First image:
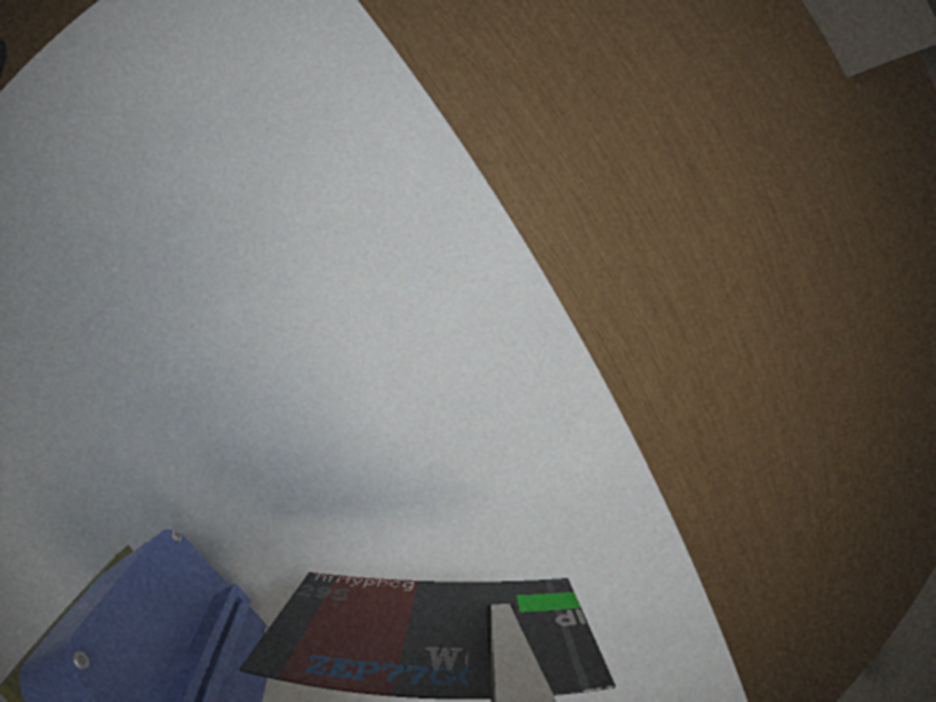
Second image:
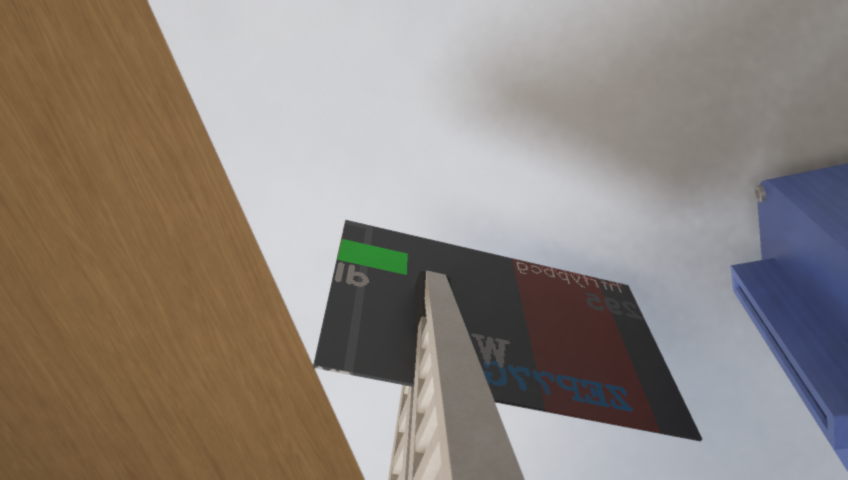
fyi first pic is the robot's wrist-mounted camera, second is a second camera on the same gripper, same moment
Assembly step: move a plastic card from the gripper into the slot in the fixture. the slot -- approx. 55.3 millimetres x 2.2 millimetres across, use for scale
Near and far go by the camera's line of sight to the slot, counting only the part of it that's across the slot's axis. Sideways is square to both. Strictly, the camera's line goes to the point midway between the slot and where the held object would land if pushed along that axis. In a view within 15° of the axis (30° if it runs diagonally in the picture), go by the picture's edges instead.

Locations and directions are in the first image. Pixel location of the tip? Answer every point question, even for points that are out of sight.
(278, 614)

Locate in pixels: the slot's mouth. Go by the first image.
(220, 646)

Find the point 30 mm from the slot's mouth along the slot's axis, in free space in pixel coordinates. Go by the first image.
(288, 612)

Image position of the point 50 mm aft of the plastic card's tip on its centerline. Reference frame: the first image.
(455, 630)

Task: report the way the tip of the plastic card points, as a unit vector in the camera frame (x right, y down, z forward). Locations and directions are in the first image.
[-1.00, 0.00, 0.00]

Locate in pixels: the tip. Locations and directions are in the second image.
(659, 351)

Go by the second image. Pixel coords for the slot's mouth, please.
(772, 340)

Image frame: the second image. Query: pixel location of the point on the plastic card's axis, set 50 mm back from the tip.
(476, 312)

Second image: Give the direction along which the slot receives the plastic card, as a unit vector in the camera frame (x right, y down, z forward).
[0.94, -0.20, -0.27]

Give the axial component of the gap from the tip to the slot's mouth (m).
0.0258 m

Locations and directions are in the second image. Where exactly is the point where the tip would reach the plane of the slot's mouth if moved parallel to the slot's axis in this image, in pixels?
(770, 336)

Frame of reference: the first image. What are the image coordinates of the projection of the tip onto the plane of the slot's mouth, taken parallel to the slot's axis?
(221, 643)

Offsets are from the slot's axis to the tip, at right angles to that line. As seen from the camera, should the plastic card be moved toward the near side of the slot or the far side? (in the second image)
near

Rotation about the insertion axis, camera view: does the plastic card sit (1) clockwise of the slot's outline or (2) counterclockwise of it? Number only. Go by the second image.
1

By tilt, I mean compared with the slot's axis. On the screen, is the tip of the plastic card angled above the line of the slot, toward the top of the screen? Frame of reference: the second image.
No

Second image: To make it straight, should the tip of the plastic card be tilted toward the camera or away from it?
The tip should be tilted 30° toward the camera.

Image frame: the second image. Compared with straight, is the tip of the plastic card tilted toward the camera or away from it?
The tip is tilted 30° away from the camera.
